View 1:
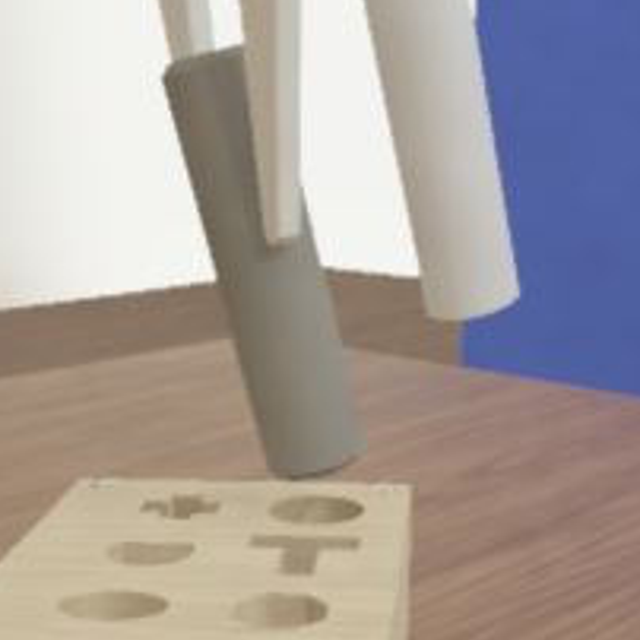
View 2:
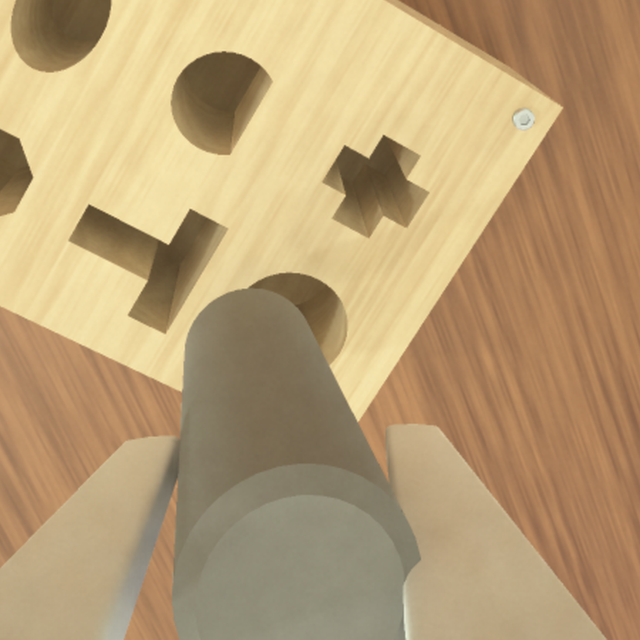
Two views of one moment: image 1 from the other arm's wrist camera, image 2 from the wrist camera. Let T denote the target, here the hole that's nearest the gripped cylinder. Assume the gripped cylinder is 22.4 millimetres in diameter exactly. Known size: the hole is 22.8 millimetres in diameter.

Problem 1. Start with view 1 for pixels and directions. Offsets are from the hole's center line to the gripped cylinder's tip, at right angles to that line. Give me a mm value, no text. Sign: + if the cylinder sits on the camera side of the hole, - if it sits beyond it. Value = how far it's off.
7.6
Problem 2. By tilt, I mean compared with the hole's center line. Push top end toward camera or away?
away
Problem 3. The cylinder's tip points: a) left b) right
b
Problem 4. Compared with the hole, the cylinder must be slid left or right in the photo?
Left
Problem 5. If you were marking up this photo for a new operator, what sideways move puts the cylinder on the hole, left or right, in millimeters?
Left, 0.7 mm
